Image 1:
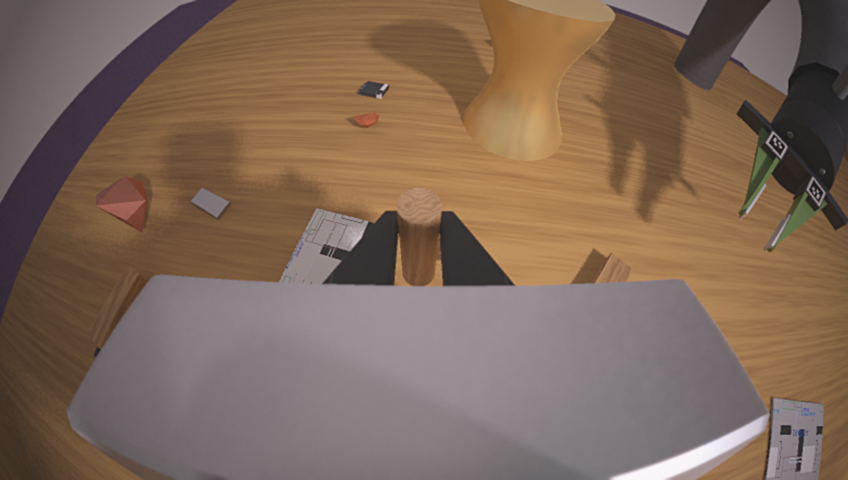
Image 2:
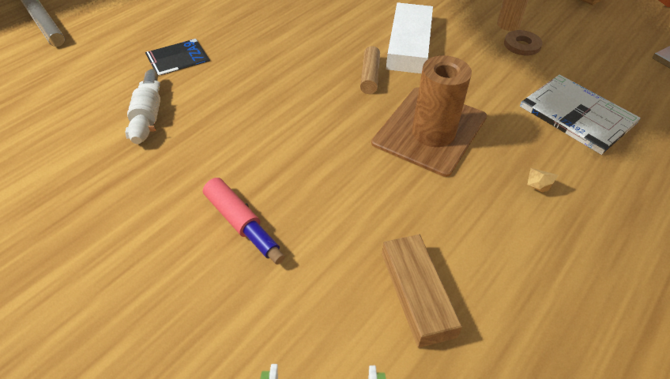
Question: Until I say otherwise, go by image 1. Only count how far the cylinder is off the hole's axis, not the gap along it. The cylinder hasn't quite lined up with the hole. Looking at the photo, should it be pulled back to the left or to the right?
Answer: It should be pulled back to the right.
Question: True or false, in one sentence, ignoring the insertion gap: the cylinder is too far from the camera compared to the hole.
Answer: True, it is too far from the camera.
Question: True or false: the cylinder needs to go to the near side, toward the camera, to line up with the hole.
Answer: True
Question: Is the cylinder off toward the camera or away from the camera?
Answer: away from the camera
